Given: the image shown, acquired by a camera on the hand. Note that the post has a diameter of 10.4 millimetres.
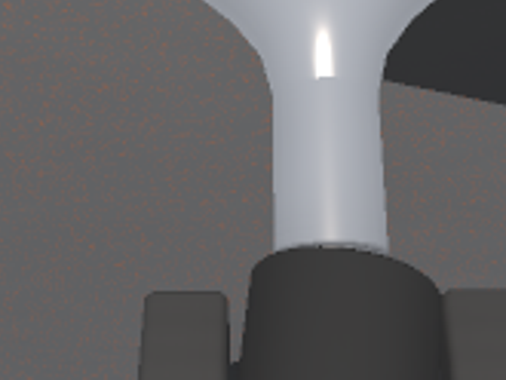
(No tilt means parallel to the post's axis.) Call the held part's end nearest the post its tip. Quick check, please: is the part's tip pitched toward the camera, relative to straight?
No
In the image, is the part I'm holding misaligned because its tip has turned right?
Yes
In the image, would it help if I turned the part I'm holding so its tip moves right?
No
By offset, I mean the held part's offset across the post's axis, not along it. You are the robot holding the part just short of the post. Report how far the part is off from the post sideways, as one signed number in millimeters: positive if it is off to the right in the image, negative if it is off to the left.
+1.2 mm
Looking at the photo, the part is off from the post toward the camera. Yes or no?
Yes
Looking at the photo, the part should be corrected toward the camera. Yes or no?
No
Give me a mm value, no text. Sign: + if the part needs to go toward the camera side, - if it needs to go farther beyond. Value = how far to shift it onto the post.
-3.3
